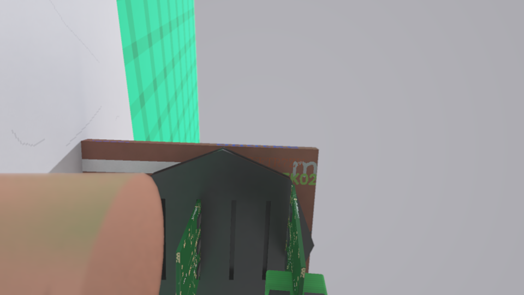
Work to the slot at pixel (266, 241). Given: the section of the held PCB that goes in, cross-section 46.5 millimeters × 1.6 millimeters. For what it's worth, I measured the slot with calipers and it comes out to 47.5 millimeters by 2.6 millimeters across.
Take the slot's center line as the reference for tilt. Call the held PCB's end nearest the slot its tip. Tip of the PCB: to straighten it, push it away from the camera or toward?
Away
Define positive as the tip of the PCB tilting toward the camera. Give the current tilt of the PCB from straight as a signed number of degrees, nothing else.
8.0
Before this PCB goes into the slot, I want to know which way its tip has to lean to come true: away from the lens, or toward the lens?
Away from the lens
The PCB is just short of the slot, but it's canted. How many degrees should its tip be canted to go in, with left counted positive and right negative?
+8.8°
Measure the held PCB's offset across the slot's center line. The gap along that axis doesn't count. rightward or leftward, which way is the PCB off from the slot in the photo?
rightward
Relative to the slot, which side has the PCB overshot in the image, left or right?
Right
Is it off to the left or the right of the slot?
right
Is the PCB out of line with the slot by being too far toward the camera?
Yes
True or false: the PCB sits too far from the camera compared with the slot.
False
